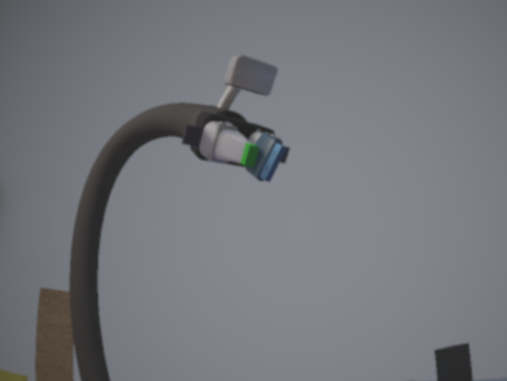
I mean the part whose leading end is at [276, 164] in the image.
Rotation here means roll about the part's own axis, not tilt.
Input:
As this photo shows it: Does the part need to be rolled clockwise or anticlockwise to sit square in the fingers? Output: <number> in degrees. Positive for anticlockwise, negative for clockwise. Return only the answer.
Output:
10

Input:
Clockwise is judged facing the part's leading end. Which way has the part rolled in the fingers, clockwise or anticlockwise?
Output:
Clockwise
